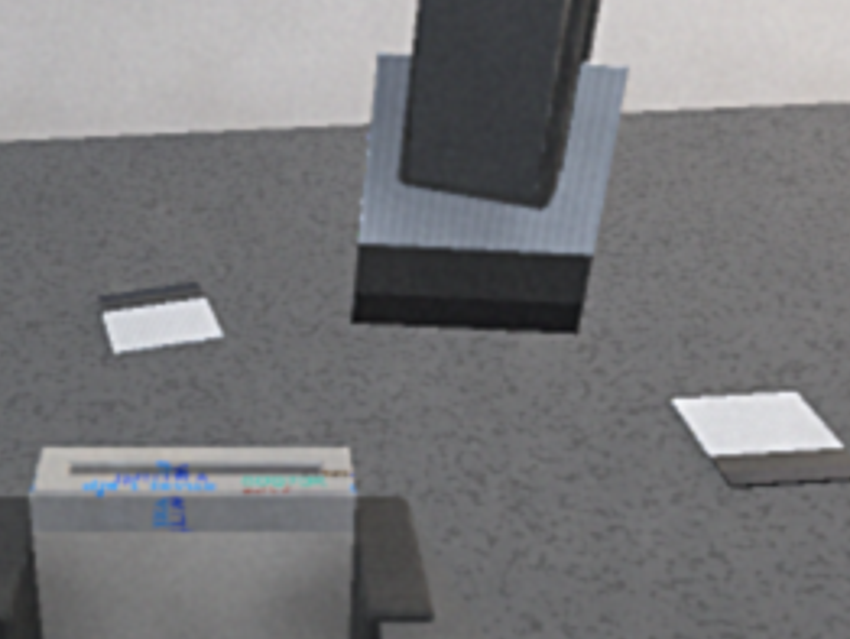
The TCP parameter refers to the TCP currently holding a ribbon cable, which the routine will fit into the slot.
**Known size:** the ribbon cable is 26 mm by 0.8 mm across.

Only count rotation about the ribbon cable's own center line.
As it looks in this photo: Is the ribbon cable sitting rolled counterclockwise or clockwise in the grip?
counterclockwise

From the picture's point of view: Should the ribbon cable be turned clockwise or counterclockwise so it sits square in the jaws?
clockwise

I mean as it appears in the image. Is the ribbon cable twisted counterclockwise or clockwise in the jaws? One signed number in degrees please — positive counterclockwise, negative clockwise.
21.6
